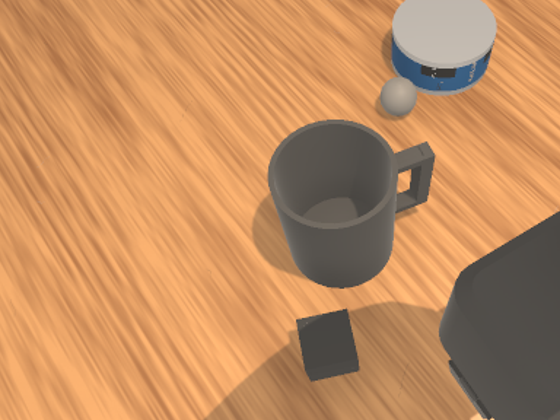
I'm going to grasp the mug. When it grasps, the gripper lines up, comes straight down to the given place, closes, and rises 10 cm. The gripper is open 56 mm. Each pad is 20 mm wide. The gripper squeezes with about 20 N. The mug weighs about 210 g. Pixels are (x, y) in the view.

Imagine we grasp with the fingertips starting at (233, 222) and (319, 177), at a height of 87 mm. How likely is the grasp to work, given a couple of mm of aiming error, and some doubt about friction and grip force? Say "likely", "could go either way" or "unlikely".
could go either way
